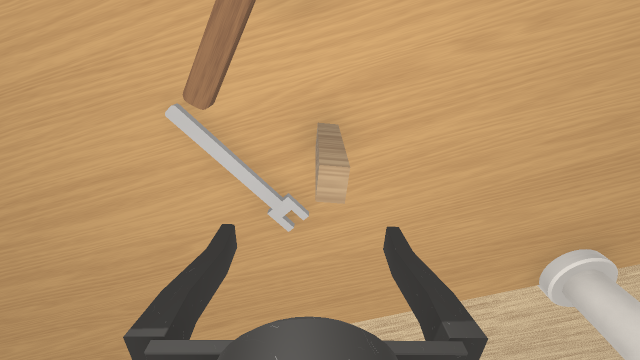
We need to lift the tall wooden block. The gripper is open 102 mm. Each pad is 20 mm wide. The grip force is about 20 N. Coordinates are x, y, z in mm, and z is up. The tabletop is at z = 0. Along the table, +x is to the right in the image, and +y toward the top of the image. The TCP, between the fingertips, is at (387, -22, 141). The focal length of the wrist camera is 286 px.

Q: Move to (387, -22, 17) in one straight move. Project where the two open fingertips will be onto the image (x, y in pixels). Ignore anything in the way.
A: (264, 164) and (359, 166)

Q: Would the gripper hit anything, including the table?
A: Yes

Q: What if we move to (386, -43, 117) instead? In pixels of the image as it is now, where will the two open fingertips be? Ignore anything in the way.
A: (245, 239) and (373, 240)

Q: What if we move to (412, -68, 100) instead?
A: (282, 250) and (397, 251)

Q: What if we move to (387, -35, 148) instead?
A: (235, 258) and (385, 260)

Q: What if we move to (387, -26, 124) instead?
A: (242, 226) and (379, 228)

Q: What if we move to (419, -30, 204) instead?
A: (270, 326) and (472, 327)

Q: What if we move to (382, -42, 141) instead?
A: (231, 259) and (374, 261)

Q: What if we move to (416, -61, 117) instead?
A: (284, 257) and (408, 258)

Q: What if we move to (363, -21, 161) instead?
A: (188, 255) and (353, 257)
